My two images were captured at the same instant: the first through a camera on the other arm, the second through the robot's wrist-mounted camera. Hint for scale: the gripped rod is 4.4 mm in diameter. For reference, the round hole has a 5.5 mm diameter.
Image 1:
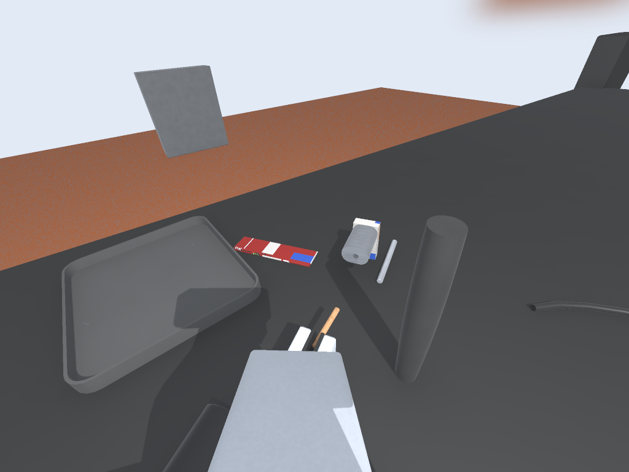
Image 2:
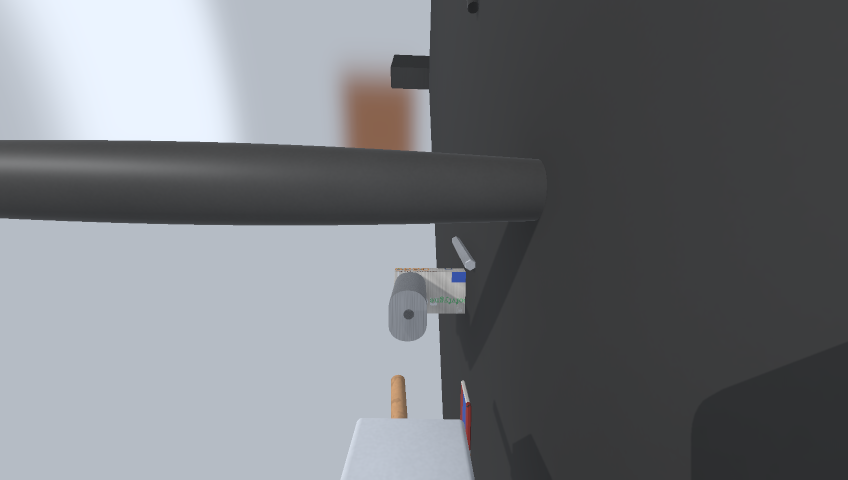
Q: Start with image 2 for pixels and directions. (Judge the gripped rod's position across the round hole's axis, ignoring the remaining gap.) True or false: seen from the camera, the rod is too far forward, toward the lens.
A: True
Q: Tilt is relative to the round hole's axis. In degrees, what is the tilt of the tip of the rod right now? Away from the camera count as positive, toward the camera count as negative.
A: -8°
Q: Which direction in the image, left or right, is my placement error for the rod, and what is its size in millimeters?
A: Left, 1 mm
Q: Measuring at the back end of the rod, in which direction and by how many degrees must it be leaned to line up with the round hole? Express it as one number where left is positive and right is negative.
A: +6°
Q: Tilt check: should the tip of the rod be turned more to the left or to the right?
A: right
